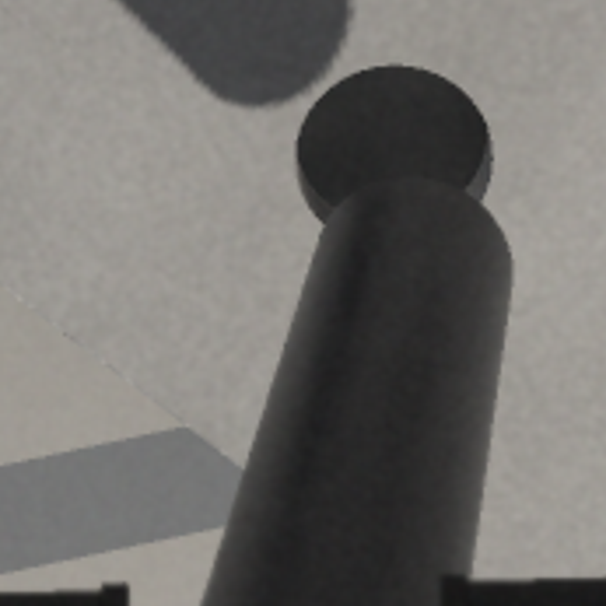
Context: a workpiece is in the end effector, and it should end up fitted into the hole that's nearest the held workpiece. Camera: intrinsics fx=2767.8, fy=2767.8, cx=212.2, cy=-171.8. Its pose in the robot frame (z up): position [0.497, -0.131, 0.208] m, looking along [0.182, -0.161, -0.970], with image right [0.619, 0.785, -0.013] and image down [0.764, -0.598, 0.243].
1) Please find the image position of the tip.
(413, 270)

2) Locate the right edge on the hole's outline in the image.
(492, 145)

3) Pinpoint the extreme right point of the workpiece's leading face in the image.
(512, 262)

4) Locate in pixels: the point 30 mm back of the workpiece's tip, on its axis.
(353, 529)

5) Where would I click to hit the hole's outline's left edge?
(295, 172)

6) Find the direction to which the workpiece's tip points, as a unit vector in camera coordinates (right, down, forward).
[0.16, -0.24, 0.96]

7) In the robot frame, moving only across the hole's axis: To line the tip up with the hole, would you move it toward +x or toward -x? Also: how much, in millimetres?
-x, 2 mm

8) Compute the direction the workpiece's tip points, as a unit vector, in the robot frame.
[0.09, 0.12, -0.99]

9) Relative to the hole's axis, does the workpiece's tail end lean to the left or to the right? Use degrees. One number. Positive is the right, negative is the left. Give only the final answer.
-8

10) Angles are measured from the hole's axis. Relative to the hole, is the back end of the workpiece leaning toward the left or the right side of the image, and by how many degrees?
Toward the left side, 8 degrees

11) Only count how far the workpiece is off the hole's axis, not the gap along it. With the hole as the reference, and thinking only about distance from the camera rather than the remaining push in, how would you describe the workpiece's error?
Further from the camera than the target

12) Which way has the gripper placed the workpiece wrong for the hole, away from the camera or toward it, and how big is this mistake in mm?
Away from the camera, 2 mm.

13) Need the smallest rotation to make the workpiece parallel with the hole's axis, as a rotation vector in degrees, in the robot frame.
[-7, 5, 0]

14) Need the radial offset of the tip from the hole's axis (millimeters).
2 mm
